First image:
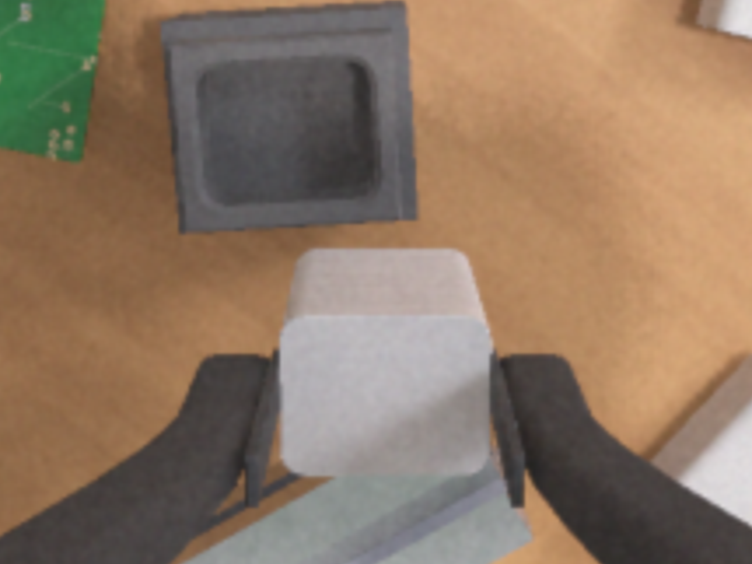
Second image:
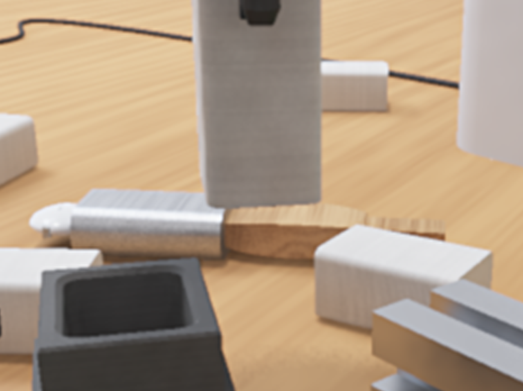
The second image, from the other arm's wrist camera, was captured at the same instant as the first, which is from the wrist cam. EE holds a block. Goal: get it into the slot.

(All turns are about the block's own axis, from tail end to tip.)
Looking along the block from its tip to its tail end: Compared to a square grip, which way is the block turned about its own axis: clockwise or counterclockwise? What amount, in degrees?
0 degrees
